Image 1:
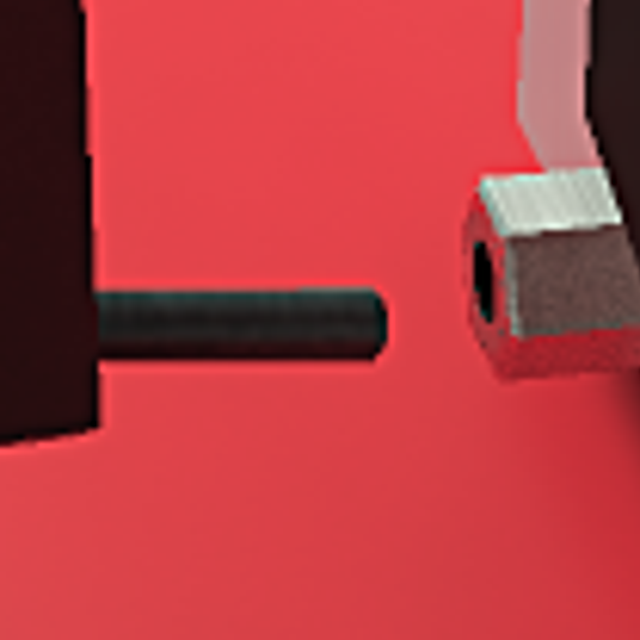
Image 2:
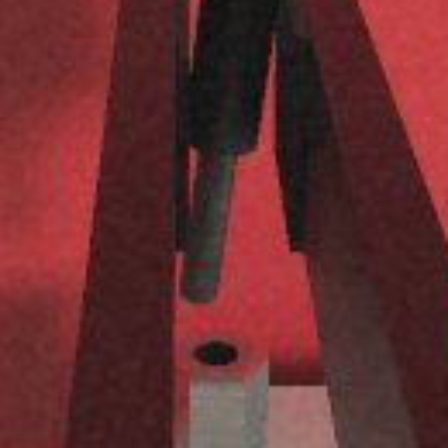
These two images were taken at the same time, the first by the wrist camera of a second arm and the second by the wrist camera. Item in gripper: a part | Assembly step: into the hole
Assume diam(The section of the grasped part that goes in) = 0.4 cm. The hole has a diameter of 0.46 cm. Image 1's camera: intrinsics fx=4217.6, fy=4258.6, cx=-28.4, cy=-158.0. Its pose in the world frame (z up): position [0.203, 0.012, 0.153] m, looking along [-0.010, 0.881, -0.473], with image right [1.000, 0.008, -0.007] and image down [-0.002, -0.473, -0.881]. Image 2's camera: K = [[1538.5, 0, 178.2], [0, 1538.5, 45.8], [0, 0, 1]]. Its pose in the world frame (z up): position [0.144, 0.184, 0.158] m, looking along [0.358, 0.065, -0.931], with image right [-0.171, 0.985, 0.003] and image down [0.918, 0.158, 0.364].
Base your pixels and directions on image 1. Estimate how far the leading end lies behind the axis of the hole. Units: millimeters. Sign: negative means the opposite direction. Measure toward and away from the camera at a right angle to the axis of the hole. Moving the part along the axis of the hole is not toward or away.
-1.1

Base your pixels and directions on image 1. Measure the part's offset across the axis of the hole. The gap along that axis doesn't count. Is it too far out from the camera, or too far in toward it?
Too far in toward the camera, 1.1 mm.

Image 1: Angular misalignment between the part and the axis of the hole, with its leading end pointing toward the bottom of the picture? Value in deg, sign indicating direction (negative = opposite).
6

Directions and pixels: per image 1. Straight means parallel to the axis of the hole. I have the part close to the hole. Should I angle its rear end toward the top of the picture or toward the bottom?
Bottom

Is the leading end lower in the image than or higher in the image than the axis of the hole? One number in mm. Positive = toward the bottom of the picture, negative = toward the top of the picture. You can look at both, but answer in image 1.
1.7

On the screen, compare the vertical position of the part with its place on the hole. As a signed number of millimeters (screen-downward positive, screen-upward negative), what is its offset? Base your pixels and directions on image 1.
+1.7 mm
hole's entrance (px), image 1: (485, 281)
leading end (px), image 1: (383, 324)
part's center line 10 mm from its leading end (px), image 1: (197, 325)
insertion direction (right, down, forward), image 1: [0.99, -0.08, 0.14]
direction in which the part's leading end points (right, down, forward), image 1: [1.00, 0.00, 0.06]
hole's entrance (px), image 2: (215, 353)
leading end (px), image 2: (197, 297)
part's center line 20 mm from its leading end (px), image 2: (222, 121)
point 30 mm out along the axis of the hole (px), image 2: (218, 82)
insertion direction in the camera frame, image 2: [0.00, 0.93, 0.36]
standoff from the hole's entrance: 6.1 mm
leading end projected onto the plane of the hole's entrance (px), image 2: (197, 349)
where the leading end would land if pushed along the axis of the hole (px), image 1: (493, 313)
